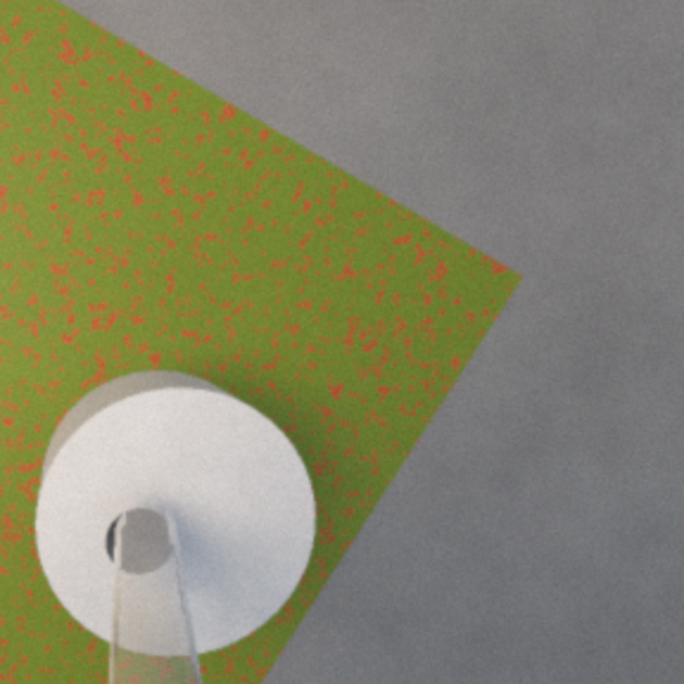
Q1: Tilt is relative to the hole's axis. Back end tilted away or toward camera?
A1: away
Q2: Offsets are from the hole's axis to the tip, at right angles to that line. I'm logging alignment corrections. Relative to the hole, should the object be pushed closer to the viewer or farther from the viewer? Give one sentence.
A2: It should be pushed farther from the viewer.
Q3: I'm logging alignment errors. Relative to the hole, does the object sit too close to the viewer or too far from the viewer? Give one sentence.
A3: It sits too close to the viewer.
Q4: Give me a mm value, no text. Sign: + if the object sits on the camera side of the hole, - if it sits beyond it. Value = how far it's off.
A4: 4.3
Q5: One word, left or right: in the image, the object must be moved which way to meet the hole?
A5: left
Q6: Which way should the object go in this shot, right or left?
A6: It should go left.
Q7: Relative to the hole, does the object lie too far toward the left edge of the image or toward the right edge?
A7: It lies too far toward the right edge.
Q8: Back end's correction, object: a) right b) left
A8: a
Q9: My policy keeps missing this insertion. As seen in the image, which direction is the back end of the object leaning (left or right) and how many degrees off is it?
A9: Left, 6 degrees
